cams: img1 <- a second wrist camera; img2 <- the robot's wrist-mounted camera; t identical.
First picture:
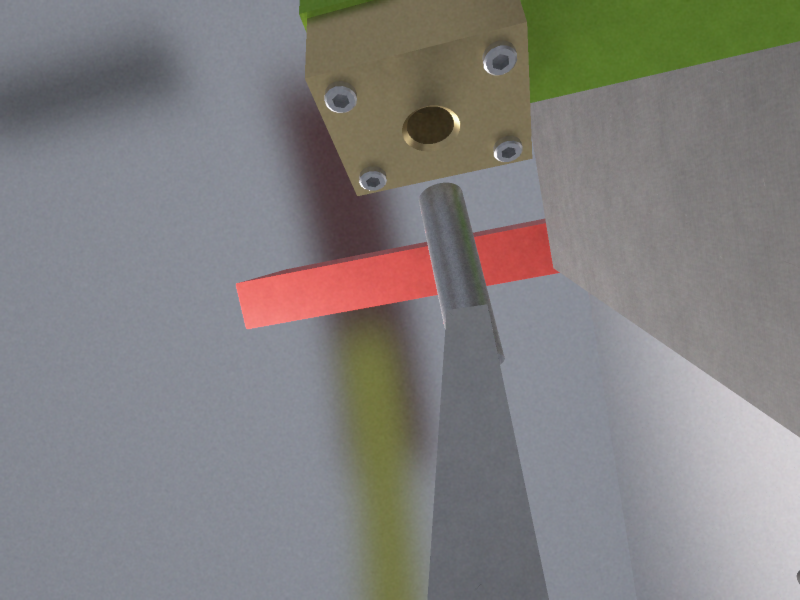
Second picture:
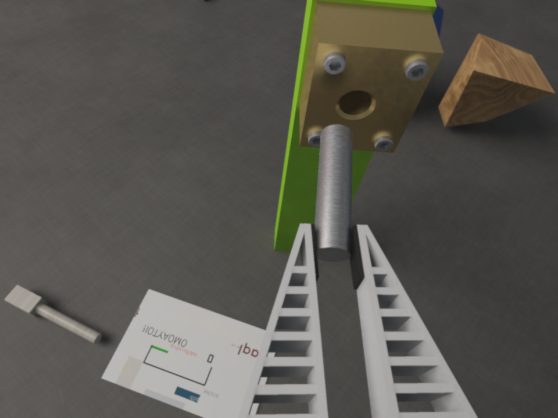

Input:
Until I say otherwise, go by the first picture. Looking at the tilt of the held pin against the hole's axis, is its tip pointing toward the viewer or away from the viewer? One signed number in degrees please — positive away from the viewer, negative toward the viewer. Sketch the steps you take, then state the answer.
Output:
If it were straight, the held pin would be seen about 48° from end-on
It's seen about 52° from end-on
Its rear end leans 52 - 48 = 4° away from the viewer, so its tip points toward the viewer
Answer: -4
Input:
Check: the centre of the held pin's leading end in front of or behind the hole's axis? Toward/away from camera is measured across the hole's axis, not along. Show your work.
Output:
The first picture: tip at (440, 197), hole at (430, 129)
The second picture: tip at (336, 135), hole at (355, 105)
Let g be the gap along the axis, d the offset away from the first picture's camera, and s the offset to the right in the first picture
s ≈ 0.1 mm
In the first picture it looks 14.1 mm out along the axis: 0.66 g + 0.75 d = 14.1
In the second picture it looks 7.6 mm out along the axis: 0.7 g - 0.27 d + 0.66 s = 7.6
Solving: g = 13.4 mm, d = 7.0 mm
Answer: behind
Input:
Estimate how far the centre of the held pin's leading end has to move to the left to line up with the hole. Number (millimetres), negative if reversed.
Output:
+0.1
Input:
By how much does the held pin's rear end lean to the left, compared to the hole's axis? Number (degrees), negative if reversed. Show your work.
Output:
Tip at (440, 197)
20 mm back along its center line: (458, 276)
If it were straight, that would be at (451, 274)
The difference has a component of 7.1 px to the right
At about 5.11 px/mm, that's 7.1 / 5.11 = 1.4 mm
Its rear end leans asin(1.4 / 20) = 4° that way, so its tip points to the left
Answer: -4
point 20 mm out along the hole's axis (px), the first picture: (440, 198)
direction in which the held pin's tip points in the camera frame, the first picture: [-0.14, -0.87, 0.47]
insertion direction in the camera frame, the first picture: [-0.07, -0.85, 0.52]
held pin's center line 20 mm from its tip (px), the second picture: (334, 192)
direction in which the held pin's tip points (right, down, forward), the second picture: [0.10, -0.88, 0.47]
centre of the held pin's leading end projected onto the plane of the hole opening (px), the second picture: (334, 103)
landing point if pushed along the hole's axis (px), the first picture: (434, 152)
